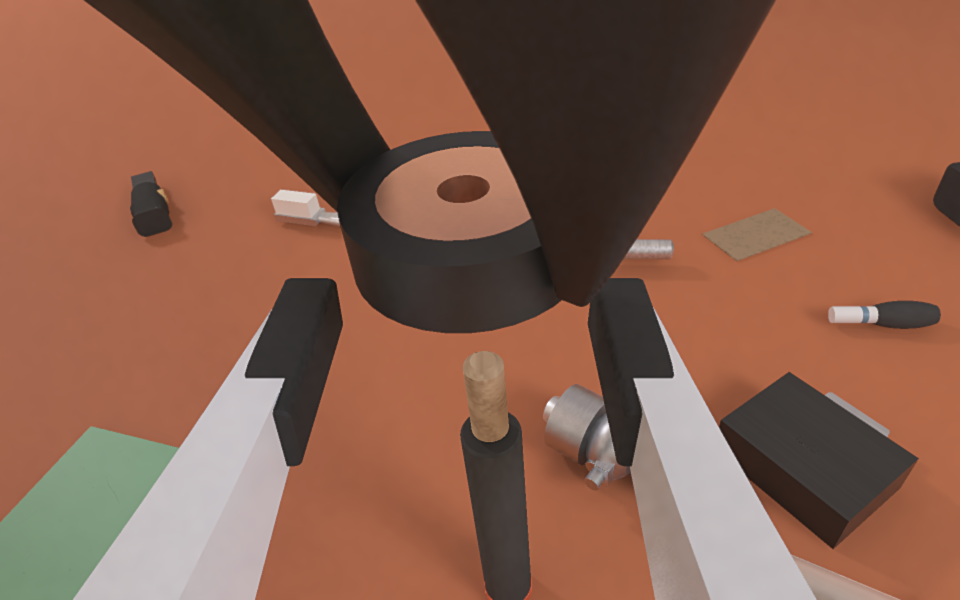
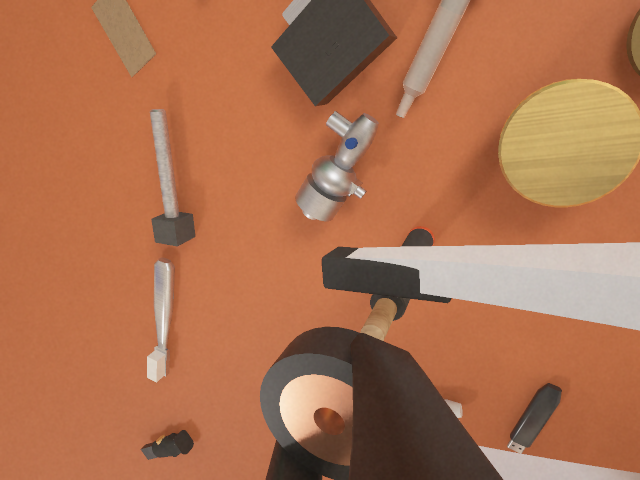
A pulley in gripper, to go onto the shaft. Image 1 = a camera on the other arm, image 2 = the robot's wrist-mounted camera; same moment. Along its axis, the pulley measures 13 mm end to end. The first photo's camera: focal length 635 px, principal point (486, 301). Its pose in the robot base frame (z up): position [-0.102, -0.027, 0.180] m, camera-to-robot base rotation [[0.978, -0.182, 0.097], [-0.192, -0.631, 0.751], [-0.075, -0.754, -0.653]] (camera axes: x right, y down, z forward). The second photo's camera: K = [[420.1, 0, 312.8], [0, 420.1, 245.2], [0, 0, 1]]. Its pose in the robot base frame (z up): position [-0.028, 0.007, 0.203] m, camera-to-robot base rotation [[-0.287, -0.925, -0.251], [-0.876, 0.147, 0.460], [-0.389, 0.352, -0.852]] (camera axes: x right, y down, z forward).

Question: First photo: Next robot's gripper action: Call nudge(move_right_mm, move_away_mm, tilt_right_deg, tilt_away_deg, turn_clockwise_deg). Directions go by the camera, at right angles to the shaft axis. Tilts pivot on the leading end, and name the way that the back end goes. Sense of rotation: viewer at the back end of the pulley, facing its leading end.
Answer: nudge(0.0, 0.0, 0, 0, 0)
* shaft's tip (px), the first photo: (482, 360)
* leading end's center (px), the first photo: (470, 256)
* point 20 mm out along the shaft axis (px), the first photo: (473, 278)
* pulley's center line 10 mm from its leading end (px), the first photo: (464, 204)
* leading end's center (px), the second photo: (345, 387)
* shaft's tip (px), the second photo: (370, 337)
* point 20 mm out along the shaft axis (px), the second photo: (351, 377)
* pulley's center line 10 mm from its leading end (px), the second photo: (332, 413)
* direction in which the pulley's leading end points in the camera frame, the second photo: [0.39, -0.35, 0.85]
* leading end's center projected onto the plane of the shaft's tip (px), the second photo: (371, 337)
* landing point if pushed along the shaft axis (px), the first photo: (482, 360)
